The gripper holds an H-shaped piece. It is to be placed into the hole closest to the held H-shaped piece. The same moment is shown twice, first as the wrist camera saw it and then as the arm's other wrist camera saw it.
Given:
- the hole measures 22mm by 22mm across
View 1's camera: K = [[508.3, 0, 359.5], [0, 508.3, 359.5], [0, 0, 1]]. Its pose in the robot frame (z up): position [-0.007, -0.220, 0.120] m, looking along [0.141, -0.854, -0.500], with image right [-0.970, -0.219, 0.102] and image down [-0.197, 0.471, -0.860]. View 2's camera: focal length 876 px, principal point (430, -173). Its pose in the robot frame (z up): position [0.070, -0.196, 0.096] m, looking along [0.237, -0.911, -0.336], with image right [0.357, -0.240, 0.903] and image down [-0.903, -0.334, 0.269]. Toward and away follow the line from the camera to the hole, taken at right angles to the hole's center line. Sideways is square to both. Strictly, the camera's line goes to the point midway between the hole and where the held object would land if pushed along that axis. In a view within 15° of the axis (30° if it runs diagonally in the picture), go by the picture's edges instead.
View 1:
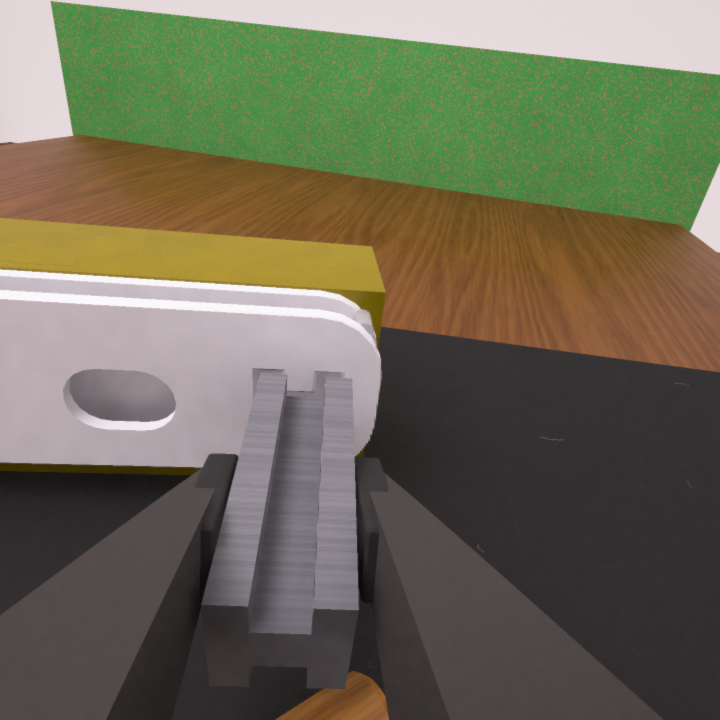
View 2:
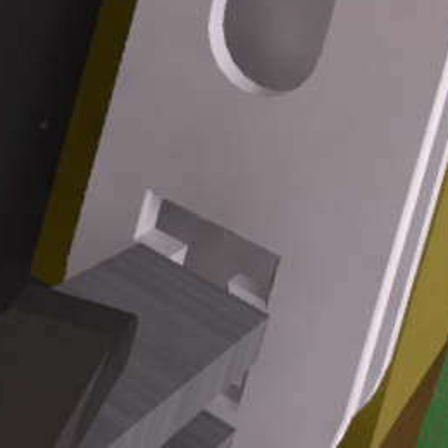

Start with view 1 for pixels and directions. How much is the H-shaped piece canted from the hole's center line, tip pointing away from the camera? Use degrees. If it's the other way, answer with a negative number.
-1
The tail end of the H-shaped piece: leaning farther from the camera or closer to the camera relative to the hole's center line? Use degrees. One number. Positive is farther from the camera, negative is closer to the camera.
1
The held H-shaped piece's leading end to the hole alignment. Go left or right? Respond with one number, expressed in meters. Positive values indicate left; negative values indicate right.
0.002
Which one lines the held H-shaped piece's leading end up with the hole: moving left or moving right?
left
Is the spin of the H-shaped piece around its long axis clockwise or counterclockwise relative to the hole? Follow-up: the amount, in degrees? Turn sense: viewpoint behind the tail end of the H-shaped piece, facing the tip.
0°
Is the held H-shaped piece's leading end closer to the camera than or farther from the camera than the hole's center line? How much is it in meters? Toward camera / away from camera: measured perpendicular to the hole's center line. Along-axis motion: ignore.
closer, 0.005 m
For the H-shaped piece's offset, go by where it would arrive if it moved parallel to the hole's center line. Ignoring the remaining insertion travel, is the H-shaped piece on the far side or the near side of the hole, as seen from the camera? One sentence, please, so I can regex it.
It is on the near side.
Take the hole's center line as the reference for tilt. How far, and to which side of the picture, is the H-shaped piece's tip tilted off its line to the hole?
3° to the right
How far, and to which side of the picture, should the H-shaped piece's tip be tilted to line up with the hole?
3° to the left
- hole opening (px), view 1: (297, 407)
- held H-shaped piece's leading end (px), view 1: (304, 411)
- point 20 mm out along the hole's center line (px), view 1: (295, 458)
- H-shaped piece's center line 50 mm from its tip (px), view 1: (284, 599)
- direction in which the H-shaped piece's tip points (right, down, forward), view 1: [-0.03, -0.53, 0.85]
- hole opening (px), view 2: (190, 297)
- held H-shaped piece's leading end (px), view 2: (180, 355)
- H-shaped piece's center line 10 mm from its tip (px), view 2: (130, 392)
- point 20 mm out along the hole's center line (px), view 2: (94, 371)
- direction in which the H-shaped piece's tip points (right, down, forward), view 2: [0.34, 0.10, 0.93]
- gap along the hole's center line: 0.008 m
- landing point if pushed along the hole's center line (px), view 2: (215, 324)
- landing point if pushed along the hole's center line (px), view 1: (305, 392)
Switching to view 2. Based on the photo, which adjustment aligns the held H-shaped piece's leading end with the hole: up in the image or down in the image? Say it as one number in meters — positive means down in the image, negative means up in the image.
-0.005
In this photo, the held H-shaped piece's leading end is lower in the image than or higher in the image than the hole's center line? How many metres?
lower, 0.005 m
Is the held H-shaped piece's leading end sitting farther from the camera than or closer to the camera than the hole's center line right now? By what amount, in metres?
closer, 0.001 m
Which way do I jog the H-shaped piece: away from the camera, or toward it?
away
